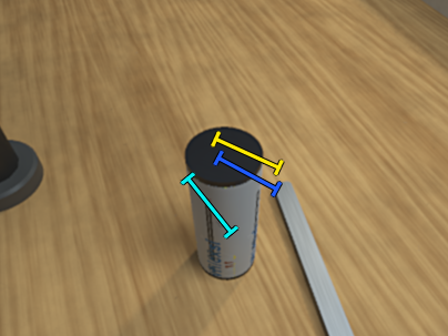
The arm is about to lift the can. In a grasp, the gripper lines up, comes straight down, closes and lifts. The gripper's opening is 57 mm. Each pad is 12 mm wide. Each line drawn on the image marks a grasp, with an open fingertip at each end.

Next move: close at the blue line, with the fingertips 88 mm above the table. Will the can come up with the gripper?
No
